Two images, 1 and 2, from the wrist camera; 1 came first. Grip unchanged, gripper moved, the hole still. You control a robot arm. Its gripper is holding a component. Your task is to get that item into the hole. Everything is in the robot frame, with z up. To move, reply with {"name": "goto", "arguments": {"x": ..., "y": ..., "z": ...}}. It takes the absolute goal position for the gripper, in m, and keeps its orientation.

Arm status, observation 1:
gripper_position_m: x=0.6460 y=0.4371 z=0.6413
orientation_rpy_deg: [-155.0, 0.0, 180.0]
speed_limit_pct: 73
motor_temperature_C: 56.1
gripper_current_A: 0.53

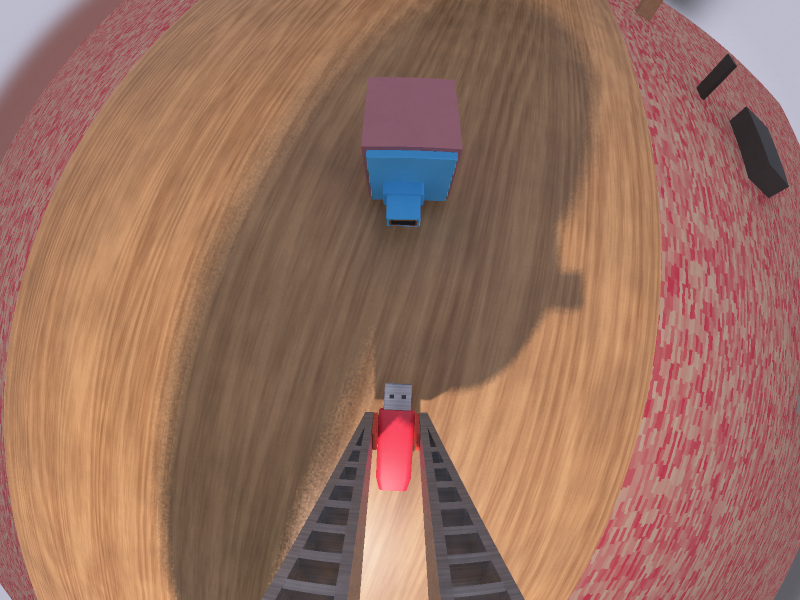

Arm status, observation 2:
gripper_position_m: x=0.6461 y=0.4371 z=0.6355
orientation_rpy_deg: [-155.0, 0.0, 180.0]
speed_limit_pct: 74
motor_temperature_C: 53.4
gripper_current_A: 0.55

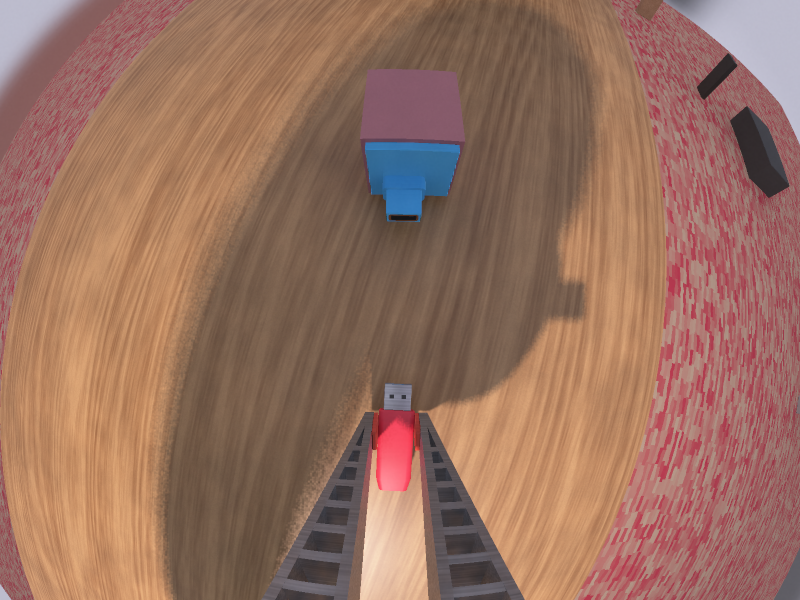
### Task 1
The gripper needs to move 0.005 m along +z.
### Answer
{"name": "goto", "arguments": {"x": 0.6461, "y": 0.4371, "z": 0.6405}}
